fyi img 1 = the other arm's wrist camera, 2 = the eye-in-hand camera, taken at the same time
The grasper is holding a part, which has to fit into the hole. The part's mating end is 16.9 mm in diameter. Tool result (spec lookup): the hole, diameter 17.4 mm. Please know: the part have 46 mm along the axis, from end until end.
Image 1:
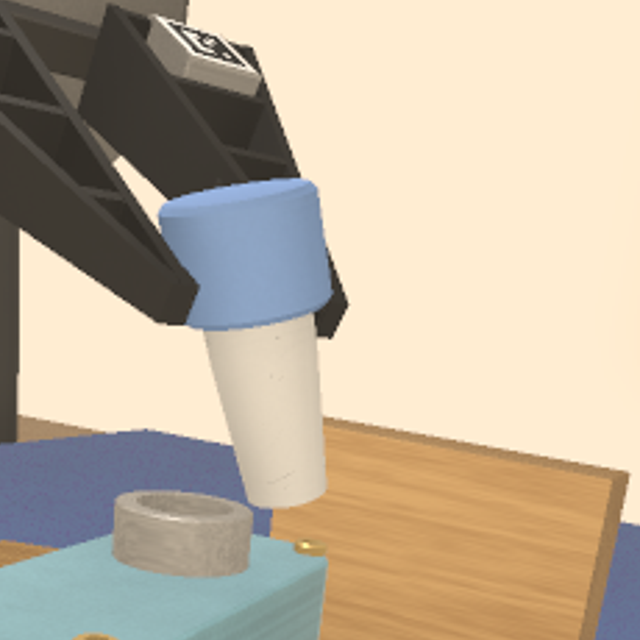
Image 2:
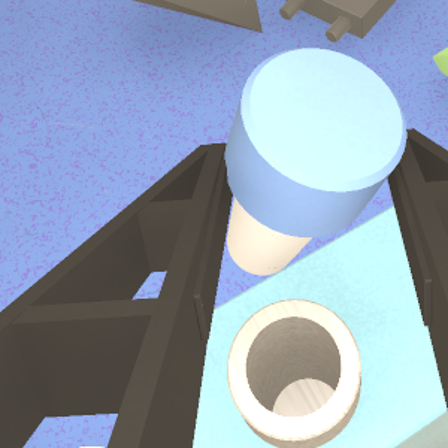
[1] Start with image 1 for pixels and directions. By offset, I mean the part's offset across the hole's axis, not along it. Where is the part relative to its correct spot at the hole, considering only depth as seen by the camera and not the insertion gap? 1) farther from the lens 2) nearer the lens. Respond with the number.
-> 2
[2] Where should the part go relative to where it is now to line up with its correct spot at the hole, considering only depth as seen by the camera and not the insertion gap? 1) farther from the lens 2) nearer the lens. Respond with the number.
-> 1
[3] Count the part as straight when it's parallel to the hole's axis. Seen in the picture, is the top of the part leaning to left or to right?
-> left
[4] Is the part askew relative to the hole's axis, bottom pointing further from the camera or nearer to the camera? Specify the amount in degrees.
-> Further, 9.8 degrees
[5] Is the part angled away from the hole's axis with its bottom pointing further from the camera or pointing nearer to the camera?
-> Further
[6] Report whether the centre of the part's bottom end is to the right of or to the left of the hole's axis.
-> Right
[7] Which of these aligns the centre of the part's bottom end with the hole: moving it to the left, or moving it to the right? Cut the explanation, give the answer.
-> Left
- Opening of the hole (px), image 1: (185,504)
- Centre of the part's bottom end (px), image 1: (287,492)
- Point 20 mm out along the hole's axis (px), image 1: (194,389)
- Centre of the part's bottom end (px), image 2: (260,242)
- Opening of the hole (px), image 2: (293,364)
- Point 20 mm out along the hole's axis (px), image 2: (283,329)
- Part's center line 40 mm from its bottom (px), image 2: (316,133)
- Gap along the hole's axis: 6.5 mm
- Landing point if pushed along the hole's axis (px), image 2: (264,255)
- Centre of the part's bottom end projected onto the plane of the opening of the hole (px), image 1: (283,531)
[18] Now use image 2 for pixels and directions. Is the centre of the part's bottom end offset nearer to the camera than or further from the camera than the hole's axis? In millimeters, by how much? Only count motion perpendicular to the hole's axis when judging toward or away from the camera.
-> Further, 21.8 mm
